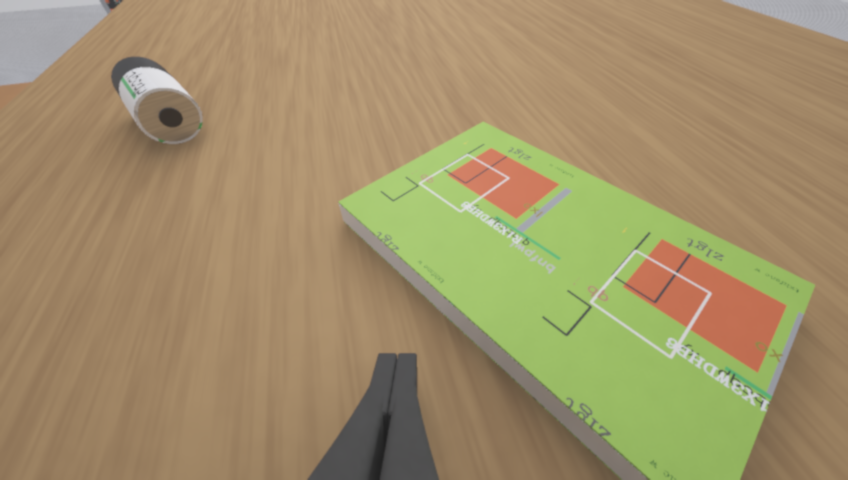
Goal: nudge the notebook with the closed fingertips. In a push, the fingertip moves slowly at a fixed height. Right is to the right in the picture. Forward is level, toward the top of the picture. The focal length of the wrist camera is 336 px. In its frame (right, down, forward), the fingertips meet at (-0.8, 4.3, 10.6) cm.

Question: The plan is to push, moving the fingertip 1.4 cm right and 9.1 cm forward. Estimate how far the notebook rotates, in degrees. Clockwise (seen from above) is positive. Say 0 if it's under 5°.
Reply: 28

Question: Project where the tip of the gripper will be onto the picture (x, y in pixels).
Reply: (436, 187)

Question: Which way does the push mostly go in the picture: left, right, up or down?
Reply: up

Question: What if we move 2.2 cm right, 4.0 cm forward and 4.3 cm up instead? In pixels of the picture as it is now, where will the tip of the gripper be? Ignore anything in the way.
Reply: (469, 186)
